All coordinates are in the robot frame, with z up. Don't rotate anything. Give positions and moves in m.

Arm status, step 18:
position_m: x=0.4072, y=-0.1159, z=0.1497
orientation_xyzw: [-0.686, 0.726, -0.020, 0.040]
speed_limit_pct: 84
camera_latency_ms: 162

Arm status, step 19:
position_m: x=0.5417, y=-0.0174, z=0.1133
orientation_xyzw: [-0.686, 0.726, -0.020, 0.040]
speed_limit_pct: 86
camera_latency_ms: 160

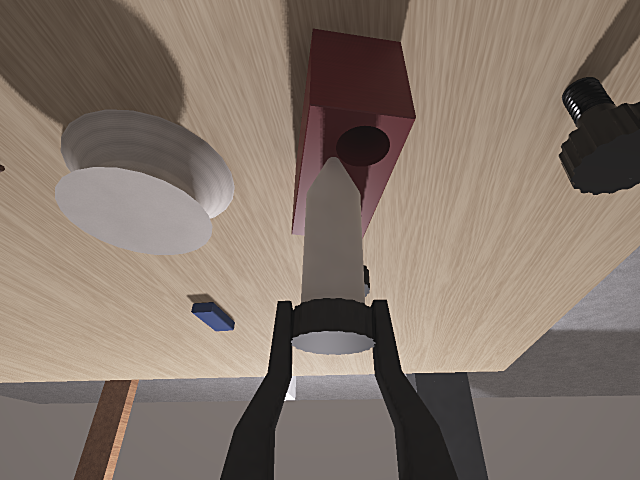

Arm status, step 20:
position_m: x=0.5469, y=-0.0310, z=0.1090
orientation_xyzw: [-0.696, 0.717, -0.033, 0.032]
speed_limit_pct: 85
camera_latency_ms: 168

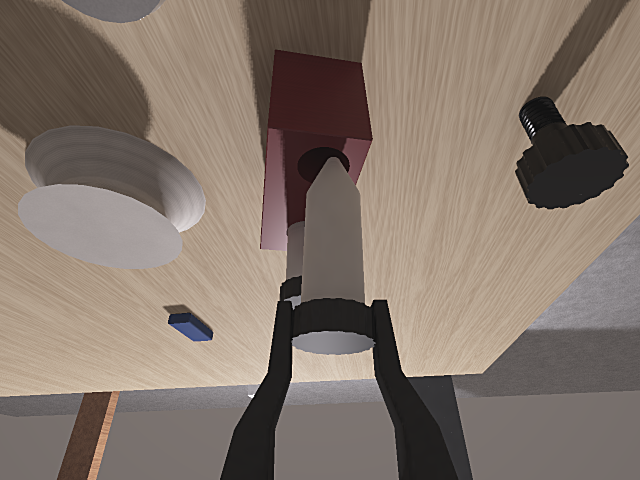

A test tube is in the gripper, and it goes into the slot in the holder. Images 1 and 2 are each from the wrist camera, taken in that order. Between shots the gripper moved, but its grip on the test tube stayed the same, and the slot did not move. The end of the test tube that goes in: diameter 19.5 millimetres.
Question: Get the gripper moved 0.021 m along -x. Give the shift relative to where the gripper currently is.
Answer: x=-0.0210, y=0.0000, z=0.0000

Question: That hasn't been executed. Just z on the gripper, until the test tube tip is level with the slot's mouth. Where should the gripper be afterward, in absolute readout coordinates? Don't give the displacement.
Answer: x=0.5469, y=-0.0310, z=0.1087

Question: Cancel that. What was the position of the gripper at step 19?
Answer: x=0.5417, y=-0.0174, z=0.1133
